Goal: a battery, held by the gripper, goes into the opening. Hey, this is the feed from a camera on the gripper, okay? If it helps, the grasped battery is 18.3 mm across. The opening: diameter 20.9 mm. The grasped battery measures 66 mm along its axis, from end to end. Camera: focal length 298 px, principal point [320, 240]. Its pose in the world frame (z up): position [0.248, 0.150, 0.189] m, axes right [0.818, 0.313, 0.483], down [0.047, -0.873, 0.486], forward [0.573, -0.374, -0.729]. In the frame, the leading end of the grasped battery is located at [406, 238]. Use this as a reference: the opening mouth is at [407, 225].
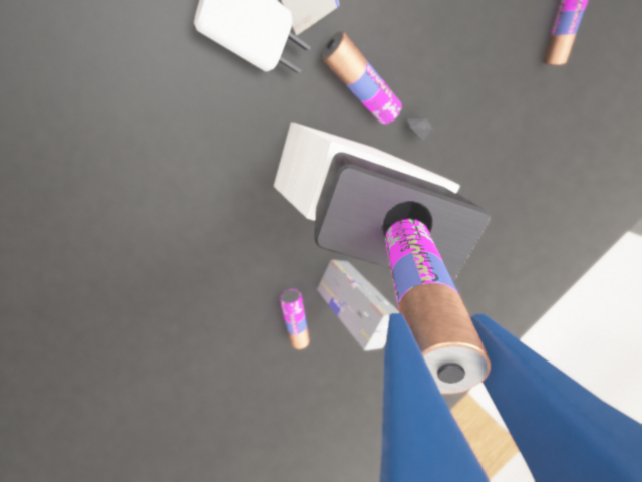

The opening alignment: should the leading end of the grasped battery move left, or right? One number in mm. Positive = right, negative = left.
0.4
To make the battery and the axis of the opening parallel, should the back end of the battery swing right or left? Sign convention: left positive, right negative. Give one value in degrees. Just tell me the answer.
-6
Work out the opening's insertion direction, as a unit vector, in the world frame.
[0.50, 0.00, -0.87]
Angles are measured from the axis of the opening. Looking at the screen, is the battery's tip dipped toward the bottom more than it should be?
No
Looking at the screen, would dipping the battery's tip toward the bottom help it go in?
Yes
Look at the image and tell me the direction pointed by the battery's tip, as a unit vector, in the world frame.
[0.55, 0.14, -0.83]
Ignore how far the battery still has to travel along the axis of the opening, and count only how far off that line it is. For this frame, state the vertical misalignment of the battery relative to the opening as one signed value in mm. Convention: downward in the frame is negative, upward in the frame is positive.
-4.7 mm
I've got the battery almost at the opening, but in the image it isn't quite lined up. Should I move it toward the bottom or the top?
top
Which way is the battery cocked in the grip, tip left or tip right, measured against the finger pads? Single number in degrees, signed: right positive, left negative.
5
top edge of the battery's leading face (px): [409, 219]
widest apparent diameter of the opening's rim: 50 px
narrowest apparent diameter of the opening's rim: 44 px
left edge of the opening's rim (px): [383, 225]
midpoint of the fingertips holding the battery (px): [433, 330]
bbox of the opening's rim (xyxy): [383, 202, 431, 247]
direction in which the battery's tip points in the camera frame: [0.09, -0.49, 0.86]
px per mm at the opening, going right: 2.3
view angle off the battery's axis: 31 deg
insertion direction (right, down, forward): [-0.01, -0.40, 0.92]
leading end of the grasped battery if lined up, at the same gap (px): [409, 228]
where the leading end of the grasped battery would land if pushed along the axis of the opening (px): [405, 235]
